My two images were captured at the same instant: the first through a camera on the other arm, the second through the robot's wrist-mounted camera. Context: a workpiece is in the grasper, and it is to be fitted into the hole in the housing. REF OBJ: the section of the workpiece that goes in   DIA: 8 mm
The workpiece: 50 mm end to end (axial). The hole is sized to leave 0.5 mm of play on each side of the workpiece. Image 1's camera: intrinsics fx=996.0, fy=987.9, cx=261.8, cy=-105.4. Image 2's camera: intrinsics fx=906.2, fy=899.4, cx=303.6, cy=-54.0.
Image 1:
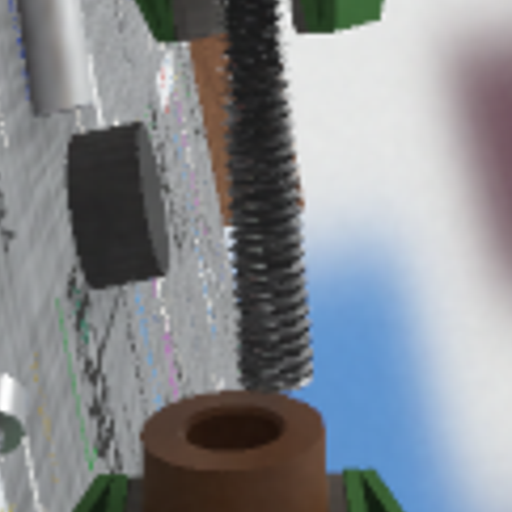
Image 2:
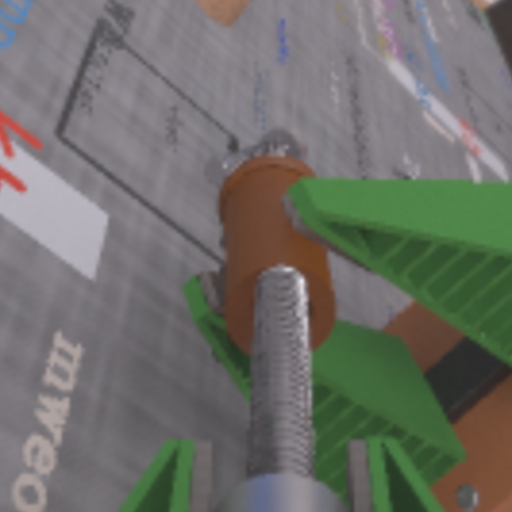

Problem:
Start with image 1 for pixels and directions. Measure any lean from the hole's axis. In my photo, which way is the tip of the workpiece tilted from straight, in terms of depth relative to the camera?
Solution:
Toward the camera
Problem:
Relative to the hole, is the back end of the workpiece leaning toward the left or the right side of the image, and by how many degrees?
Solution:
Toward the left side, 2 degrees
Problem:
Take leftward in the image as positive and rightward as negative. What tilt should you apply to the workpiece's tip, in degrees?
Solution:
2°
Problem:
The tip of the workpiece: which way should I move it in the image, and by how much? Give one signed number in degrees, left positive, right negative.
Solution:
2°
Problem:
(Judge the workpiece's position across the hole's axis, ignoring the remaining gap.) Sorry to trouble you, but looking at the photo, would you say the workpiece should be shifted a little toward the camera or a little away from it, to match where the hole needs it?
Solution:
toward
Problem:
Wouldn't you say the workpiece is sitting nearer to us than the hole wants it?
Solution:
No
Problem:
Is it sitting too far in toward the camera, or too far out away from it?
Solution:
Too far out away from it
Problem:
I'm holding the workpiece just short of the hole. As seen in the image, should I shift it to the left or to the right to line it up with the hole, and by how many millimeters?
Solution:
To the left, 4.4 mm
